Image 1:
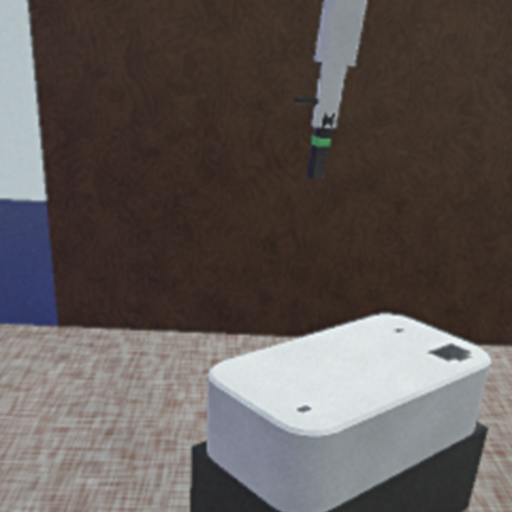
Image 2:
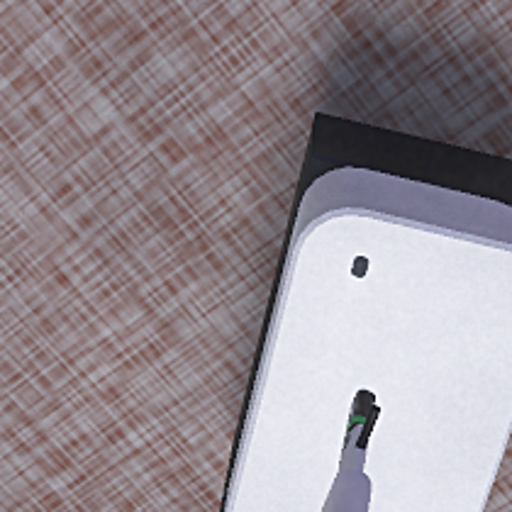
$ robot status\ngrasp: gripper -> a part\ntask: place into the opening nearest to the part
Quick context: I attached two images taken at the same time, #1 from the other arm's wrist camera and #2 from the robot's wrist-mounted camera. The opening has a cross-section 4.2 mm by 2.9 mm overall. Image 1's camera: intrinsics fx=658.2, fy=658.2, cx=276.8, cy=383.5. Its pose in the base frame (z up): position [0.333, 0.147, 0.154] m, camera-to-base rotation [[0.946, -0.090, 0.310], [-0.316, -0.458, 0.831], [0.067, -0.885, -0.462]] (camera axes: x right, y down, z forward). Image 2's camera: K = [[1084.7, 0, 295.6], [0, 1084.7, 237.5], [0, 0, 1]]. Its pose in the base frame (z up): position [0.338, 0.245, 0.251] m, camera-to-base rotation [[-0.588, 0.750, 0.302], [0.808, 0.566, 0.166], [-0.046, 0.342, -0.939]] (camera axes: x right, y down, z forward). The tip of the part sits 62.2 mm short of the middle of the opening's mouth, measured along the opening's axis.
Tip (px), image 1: [314, 177]
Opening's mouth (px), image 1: [303, 408]
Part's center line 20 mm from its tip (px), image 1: [331, 81]
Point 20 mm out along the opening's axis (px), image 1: [310, 342]
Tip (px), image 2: [363, 402]
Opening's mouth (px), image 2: [360, 266]
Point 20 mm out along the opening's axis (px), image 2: [361, 310]
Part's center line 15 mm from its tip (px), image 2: [351, 464]
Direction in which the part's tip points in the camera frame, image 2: [0.15, -0.34, 0.93]
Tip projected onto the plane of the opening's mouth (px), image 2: [359, 237]
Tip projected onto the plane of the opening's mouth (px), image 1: [293, 417]
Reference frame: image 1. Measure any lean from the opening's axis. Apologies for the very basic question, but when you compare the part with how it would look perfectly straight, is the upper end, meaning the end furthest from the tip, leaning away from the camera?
No
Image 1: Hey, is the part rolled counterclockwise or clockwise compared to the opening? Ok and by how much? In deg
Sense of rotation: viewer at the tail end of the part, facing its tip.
Unclear from this view: probably between 11° clockwise and 17° counterclockwise. A closer look or another angle would help.
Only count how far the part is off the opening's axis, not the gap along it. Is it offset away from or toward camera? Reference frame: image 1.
Toward
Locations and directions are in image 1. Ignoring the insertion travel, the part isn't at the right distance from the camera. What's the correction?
Move it farther from the camera.
